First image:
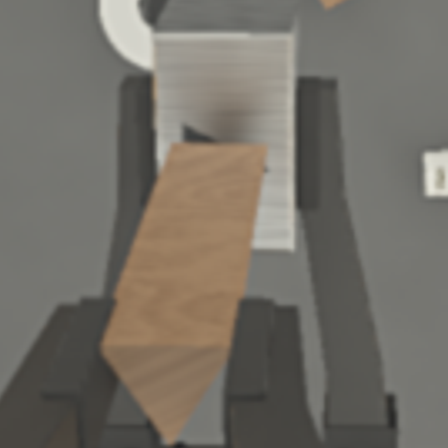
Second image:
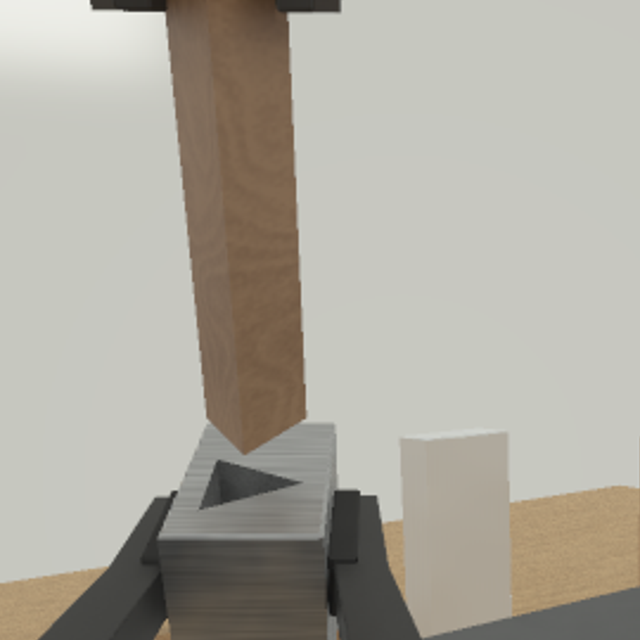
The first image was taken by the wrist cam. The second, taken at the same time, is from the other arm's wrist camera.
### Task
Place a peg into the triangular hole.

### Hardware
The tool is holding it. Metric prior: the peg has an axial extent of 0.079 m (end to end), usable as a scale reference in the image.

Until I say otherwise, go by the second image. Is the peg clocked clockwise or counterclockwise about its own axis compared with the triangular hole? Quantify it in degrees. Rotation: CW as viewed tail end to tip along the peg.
30° counterclockwise
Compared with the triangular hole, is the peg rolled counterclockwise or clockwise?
counterclockwise
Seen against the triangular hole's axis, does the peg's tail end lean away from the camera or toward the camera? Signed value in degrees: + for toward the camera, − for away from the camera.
0
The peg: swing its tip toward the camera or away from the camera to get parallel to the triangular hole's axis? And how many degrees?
0°
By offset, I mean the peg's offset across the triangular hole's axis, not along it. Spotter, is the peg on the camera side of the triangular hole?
No
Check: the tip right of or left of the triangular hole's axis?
right
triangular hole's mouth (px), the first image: (212, 169)
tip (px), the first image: (220, 170)
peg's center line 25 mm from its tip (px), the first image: (207, 221)
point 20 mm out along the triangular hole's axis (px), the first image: (202, 208)
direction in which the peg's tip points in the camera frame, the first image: [0.00, -0.42, 0.91]
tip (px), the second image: (252, 429)
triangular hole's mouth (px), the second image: (240, 483)
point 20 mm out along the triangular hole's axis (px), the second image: (231, 378)
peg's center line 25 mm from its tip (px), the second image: (242, 291)
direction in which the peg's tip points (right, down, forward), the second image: [-0.01, 0.89, 0.46]
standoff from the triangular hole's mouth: 8.9 mm
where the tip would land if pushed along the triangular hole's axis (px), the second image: (256, 474)
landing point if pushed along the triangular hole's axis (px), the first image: (224, 153)
